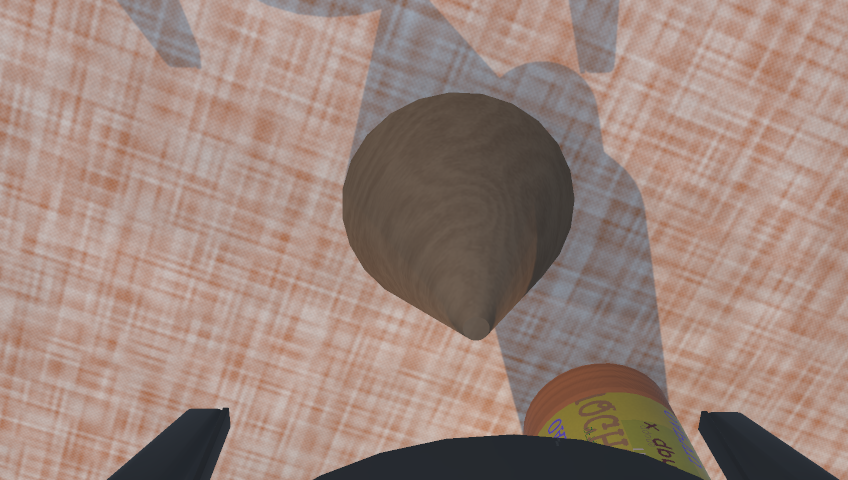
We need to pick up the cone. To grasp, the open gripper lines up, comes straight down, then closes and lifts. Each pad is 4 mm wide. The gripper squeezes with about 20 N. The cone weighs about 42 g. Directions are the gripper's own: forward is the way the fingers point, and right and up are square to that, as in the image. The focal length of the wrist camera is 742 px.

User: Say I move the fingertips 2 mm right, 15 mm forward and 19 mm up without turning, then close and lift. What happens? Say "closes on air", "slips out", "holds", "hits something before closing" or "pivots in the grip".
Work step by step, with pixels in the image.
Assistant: Open fingertips: (247, 293) and (695, 297)
Their height above the table: 52 mm
Way in: clear.
The fingers overlap it by 14 mm from their tips.
Width at the pads: 15 mm
Once gripped, the pads press on it about 25° from head-on.
Weight: about 42 g
Center of mass: (461, 233), 0 mm horizontally from the middle of where it's gripped
The pads can hold that.
Answer: holds

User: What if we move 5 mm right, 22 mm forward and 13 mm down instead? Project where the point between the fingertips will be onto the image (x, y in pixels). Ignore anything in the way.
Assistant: (478, 409)

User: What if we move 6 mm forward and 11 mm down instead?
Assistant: (461, 446)

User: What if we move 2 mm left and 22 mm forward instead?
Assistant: (451, 357)

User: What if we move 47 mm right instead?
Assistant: (713, 419)
